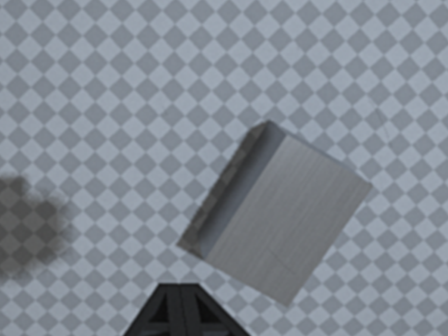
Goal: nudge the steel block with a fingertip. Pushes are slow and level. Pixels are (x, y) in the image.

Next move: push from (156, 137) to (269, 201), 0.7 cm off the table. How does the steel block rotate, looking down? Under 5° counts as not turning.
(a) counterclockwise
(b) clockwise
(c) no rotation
c
